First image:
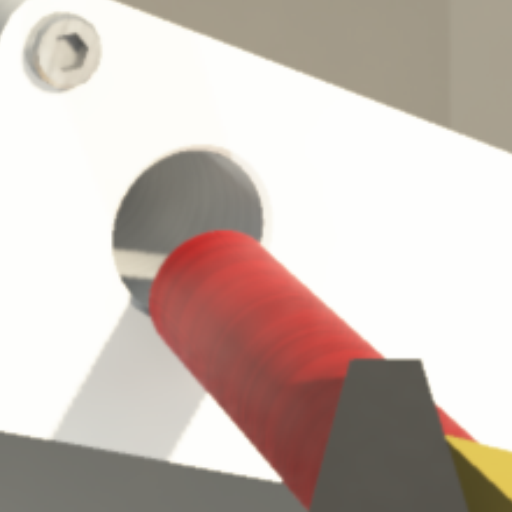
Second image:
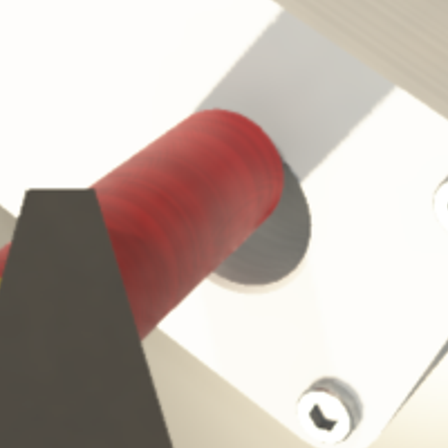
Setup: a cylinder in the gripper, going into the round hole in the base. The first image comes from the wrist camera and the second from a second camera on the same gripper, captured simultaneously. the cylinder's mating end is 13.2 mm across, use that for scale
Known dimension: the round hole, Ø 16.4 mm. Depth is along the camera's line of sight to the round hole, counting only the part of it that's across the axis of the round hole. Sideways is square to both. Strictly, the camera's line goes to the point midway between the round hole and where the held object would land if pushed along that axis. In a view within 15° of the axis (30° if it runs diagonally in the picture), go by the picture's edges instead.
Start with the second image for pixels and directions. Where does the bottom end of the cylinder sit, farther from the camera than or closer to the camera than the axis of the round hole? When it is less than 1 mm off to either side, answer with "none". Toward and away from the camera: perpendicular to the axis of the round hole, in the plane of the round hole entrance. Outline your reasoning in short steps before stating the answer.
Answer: The second image: tip at [226, 167], round hole at [236, 215]
The first image: tip at [209, 289], round hole at [193, 235]
Let g be the gap along the axis, d the offset away from the second image's camera, and s the offset downward in the second image
s ≈ -4.6 mm
In the second image it looks -2.1 mm out along the axis: 0.57 g + 0.82 d + 0.02 s = -2.1
In the first image it looks 3.8 mm across the axis (down is positive): -0.99 d - 0.16 s = 3.8
Solving: g = 0.9 mm, d = -3.1 mm
Answer: Closer

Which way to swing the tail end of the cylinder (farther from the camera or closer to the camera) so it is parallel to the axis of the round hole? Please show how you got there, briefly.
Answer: If it were straight, the cylinder would be seen about 34° from end-on
It's seen about 26° from end-on
Its tail end leans 34 - 26 = 8° closer to the camera, so its tip points farther from the camera
Answer: Farther
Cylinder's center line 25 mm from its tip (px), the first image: [314, 397]
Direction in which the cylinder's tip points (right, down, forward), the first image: [-0.45, -0.40, 0.80]
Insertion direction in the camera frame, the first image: [-0.56, -0.31, 0.77]
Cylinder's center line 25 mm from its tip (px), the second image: [129, 248]
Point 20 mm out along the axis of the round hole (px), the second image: [139, 289]
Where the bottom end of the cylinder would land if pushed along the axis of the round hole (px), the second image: [230, 165]
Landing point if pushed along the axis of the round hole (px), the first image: [204, 286]
